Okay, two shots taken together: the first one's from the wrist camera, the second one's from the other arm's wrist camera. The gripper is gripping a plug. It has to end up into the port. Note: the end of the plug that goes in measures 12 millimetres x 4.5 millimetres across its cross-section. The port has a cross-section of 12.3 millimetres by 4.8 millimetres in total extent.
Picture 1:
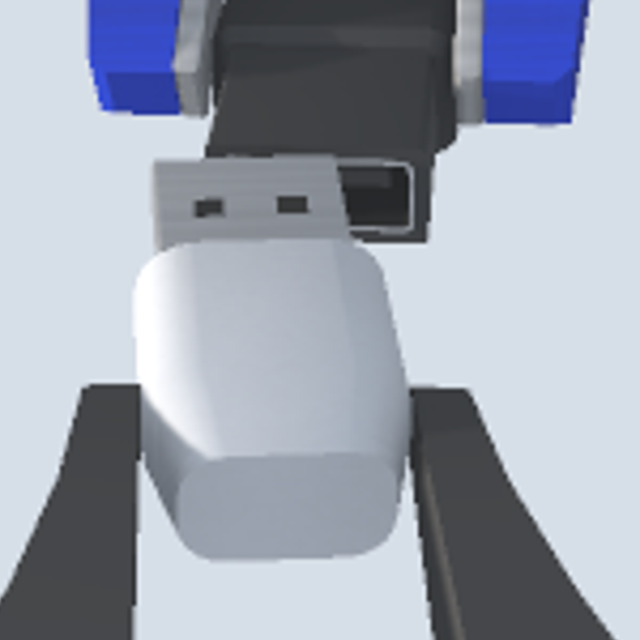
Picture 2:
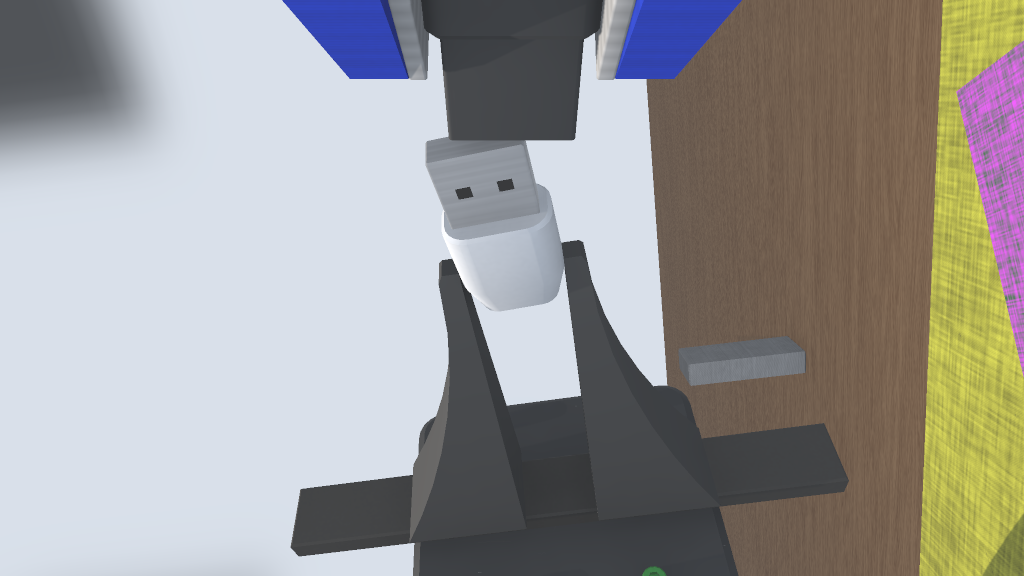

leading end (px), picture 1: (243, 184)
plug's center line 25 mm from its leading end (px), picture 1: (279, 444)
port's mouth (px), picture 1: (316, 194)
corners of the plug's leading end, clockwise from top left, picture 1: (152, 158), (334, 152), (332, 209), (152, 215)
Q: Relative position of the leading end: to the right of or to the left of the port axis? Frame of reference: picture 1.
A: left
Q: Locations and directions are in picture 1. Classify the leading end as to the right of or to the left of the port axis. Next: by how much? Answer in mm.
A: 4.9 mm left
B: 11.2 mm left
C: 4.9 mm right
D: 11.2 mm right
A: A
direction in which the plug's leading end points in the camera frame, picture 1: [-0.06, -0.40, 0.92]
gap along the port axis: 1.8 mm
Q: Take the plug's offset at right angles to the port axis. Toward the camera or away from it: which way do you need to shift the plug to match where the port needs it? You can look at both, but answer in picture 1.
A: Away
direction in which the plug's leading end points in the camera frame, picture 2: [-0.20, -0.58, -0.79]
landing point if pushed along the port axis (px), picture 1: (246, 169)
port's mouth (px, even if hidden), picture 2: (511, 121)
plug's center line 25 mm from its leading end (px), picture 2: (514, 269)
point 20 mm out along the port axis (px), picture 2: (511, 238)
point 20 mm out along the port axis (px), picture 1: (285, 379)
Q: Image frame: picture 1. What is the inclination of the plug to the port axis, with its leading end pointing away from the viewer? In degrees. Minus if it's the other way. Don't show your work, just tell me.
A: -1
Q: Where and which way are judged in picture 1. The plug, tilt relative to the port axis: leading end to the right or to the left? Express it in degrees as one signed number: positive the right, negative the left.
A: -12
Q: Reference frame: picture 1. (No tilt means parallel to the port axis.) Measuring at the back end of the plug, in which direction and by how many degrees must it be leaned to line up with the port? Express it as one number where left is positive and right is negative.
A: +12°
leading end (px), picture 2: (473, 142)
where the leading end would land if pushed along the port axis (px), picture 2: (472, 130)
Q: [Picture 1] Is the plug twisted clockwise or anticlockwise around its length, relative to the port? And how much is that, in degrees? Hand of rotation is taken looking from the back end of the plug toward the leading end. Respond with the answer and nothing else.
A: clockwise, 3 degrees
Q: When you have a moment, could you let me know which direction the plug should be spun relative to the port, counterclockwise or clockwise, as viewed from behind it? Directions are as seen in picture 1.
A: Counterclockwise
